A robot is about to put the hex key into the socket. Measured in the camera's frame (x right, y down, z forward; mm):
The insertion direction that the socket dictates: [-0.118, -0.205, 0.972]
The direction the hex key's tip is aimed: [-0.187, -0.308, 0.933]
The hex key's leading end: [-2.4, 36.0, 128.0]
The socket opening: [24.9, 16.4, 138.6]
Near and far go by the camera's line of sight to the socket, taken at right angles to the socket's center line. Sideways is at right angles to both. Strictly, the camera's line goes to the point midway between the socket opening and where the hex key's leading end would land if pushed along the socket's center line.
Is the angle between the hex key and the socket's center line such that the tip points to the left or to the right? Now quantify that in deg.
left, 1°
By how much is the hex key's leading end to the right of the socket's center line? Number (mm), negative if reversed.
-33.3
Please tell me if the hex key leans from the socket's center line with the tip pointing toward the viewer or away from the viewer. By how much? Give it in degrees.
toward, 7°
